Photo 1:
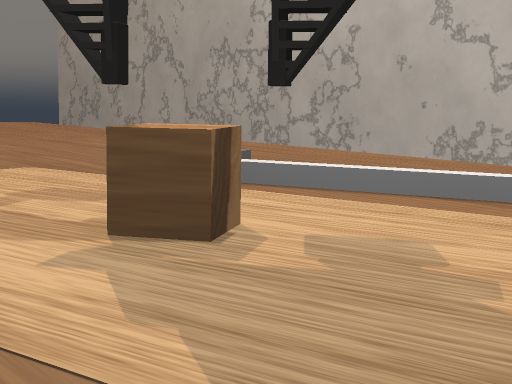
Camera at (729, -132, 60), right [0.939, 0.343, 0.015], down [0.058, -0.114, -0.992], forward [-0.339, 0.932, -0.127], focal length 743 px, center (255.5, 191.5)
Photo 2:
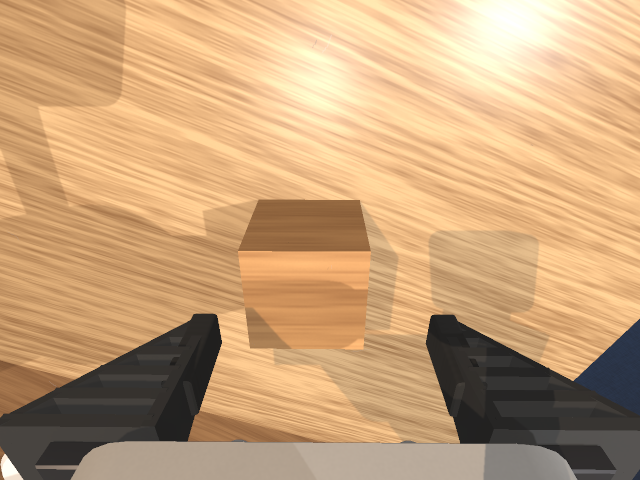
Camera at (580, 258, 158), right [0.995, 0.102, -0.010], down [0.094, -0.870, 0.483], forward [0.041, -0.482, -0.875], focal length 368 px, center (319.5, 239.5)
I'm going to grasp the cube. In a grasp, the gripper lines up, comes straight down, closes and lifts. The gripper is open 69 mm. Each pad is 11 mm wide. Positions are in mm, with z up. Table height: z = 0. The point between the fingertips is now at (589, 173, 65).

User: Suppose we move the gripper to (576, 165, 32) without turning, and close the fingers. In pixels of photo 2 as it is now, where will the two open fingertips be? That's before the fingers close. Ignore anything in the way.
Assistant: (208, 288) and (372, 288)

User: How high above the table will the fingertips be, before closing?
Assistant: 32 mm

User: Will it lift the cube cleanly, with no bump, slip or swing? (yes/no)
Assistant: yes

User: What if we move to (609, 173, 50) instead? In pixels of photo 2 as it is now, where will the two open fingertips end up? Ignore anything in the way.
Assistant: (284, 306) and (472, 307)
